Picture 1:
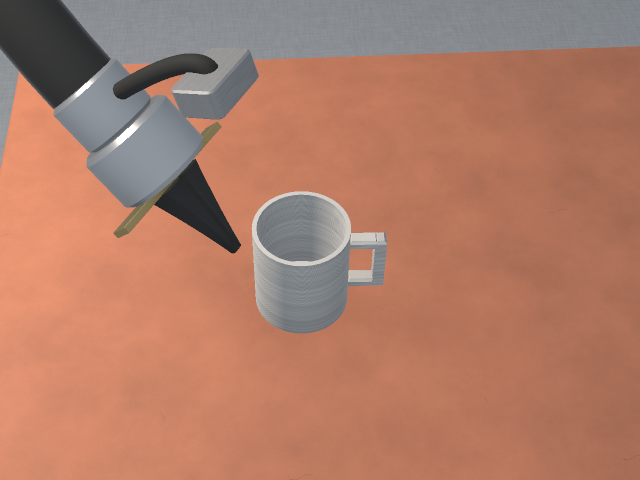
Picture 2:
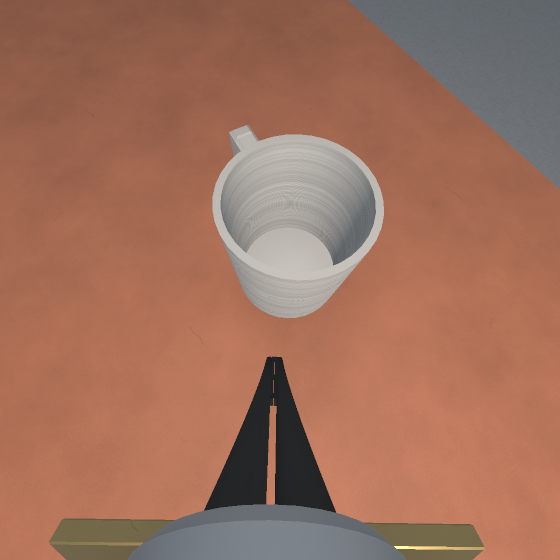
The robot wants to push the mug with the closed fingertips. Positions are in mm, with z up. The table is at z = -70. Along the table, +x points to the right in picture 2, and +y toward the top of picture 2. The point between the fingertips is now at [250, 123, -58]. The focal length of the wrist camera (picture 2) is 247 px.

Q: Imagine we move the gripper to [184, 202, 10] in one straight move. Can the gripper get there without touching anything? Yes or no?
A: Yes
